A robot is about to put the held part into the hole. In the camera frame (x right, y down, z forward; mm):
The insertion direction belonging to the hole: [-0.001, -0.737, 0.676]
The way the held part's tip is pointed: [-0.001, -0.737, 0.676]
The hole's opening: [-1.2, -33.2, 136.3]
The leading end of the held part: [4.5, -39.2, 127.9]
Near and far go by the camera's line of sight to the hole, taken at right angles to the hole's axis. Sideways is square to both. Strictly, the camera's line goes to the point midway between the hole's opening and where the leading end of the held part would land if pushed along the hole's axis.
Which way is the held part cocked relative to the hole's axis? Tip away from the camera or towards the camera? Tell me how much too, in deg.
0°
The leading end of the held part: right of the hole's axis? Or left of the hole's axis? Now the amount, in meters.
Right, 0.0060 m
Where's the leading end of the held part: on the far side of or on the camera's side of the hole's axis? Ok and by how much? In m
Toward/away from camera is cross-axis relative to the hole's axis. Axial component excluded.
Camera's side, 0.0101 m
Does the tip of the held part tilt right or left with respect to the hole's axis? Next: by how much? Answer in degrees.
0°
